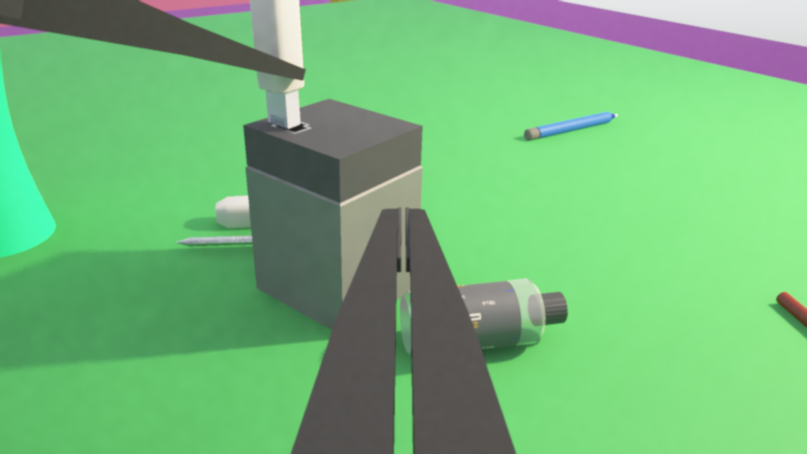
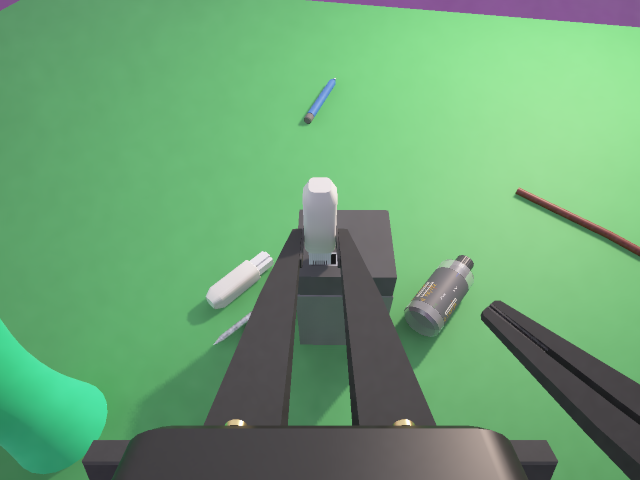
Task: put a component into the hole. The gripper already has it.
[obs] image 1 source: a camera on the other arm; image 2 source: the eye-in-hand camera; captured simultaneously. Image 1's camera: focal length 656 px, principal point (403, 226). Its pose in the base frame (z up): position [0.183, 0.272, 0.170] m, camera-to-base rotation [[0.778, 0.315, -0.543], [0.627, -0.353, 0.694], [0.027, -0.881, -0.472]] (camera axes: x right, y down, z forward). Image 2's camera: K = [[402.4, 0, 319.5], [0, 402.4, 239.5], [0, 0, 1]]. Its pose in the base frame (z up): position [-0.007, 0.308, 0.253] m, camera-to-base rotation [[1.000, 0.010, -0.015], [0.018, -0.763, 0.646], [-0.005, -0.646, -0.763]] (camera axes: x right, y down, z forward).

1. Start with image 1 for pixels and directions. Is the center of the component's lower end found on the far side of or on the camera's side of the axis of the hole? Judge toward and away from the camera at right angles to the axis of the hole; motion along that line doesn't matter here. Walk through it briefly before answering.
Image 1: tip at (284, 123), hole at (291, 126)
Image 2: tip at (319, 259), hole at (324, 259)
Let g be the gap along the axis, d the offset away from image 1's camera, and s the offset to the right in image 1
s ≈ -2.7 mm
In image 1 it looks 1.4 mm out along the axis: 0.94 g + 0.33 d = 1.4
In image 2 it looks -2.6 mm across the axis (right is positive): -0.75 d + 0.66 s = -2.6
Solving: g = 1.1 mm, d = 1.1 mm
Answer: Far side
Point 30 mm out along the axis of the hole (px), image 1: (286, 51)
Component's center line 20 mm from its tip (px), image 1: (280, 74)
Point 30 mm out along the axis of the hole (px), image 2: (325, 221)
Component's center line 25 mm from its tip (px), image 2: (319, 229)
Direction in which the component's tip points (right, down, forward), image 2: [0.00, 0.62, 0.78]
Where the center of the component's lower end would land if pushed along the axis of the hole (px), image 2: (320, 261)
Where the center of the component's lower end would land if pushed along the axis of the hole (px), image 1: (284, 126)
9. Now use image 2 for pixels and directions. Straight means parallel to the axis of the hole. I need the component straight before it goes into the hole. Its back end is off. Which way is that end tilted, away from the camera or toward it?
Toward the camera.
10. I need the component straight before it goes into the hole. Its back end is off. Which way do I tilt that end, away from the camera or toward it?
Away from the camera.
